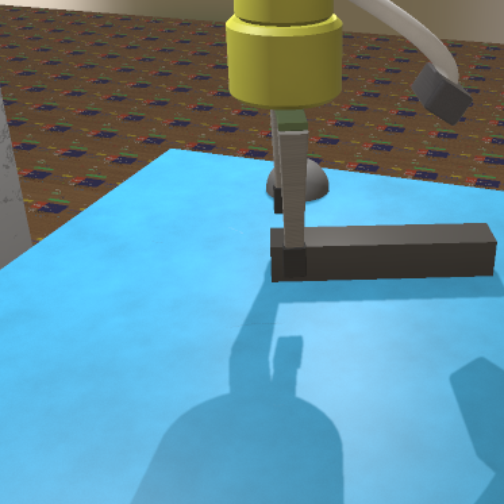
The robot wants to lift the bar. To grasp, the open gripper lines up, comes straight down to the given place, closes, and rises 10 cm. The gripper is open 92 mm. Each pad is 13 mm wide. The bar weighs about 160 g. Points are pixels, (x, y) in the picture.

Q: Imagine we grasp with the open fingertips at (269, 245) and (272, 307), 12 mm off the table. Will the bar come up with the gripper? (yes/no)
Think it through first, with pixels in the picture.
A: Way in: clear.
The fingers overlap it by 18 mm from their tips.
Width at the pads: 33 mm
Once gripped, the pads press on it head-on.
Weight: about 160 g
Center of mass: (381, 251), 86 mm horizontally from the middle of where it's gripped
The pads can hold that.
Answer: yes
